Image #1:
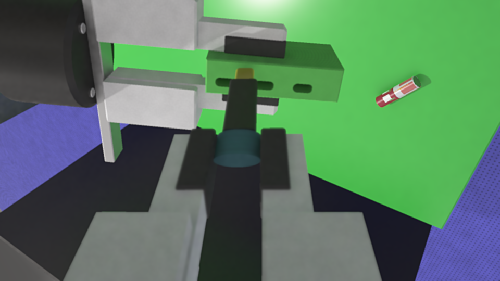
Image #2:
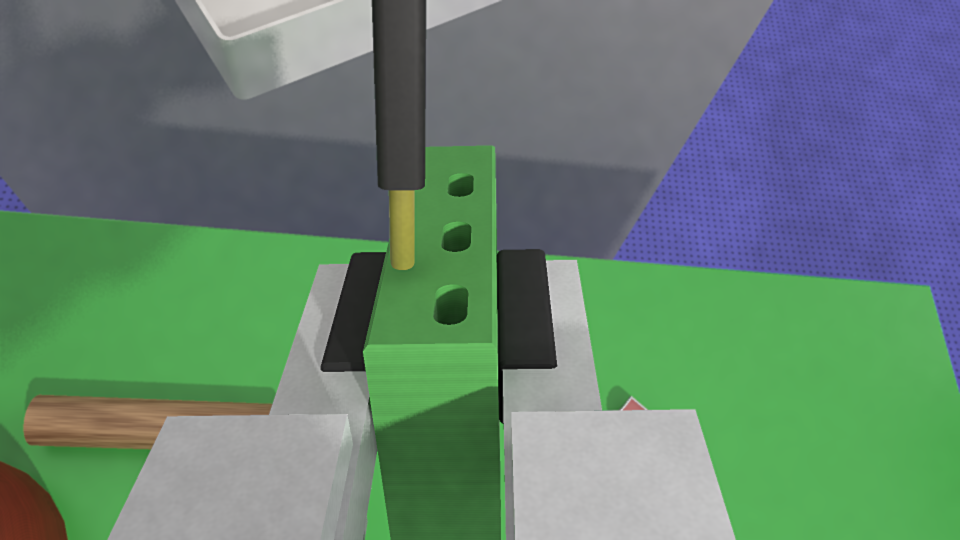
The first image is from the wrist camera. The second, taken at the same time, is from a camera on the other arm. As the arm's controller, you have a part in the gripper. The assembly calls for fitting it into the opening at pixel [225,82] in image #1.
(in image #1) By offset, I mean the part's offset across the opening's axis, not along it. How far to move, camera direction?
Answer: 8 mm away from the camera.

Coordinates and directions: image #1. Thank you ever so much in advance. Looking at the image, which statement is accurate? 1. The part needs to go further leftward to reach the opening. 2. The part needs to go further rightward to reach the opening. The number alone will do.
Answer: 1

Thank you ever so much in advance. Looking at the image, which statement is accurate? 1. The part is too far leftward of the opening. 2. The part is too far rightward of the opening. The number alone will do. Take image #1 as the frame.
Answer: 2

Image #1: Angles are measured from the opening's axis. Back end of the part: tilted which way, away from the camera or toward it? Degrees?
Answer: Away from the camera, 4°

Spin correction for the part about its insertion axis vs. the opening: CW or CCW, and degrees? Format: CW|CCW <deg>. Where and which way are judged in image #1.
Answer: CW 6
